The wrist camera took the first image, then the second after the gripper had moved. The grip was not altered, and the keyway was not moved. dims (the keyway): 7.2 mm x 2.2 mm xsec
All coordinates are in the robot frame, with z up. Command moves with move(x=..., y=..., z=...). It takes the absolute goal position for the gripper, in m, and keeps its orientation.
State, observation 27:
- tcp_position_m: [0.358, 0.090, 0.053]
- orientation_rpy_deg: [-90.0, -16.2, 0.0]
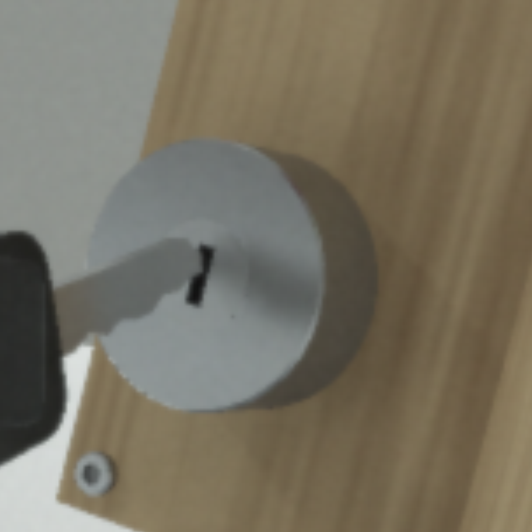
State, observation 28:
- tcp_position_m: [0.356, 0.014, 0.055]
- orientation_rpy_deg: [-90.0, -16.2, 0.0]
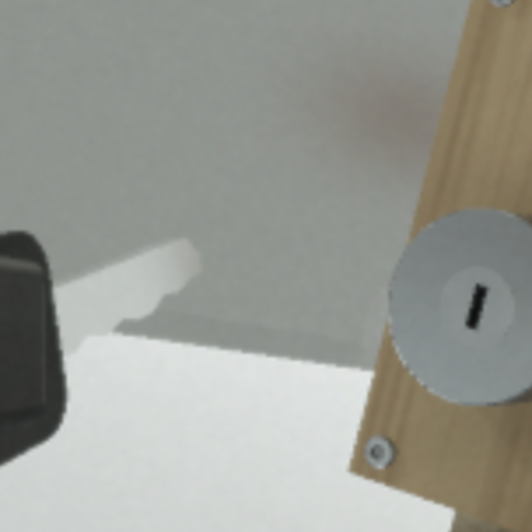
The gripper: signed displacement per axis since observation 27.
[-0.002, -0.076, 0.002]

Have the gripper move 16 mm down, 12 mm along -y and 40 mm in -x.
move(x=0.316, y=0.002, z=0.039)
